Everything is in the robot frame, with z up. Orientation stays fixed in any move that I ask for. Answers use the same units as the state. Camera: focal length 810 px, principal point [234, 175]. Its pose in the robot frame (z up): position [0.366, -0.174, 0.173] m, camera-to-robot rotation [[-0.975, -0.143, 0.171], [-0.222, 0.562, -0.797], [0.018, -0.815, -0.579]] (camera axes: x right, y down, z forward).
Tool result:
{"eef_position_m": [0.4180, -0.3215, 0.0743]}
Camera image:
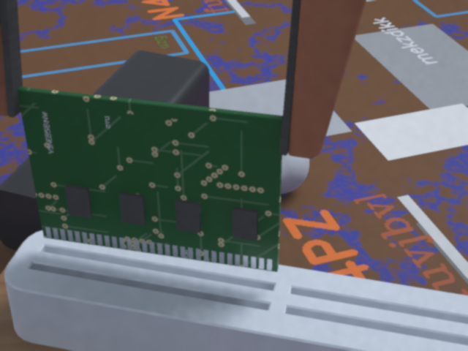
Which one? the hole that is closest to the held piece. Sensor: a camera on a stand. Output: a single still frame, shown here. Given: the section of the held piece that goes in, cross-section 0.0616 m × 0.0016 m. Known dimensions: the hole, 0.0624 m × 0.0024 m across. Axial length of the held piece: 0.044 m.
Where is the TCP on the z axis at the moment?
0.0743
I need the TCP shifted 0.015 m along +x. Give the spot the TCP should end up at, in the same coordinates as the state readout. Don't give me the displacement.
[0.4330, -0.3215, 0.0743]
